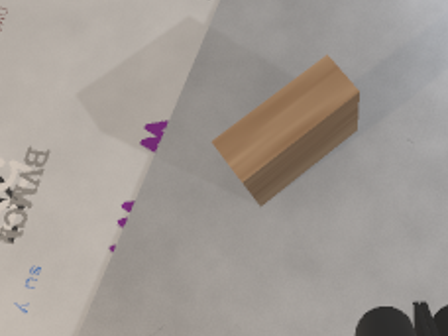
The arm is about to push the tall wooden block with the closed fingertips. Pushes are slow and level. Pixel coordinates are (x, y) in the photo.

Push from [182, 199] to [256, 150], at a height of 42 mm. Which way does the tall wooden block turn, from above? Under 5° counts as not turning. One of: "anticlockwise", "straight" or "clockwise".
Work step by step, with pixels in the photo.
In the photo, it goes mostly right.
The center of mass is at [292, 135]. Projected to the push's height, it's at [290, 128].
The push's line passes through the center of mass.
Pushing right, through the center of mass, slides it with almost no turn.
Answer: straight
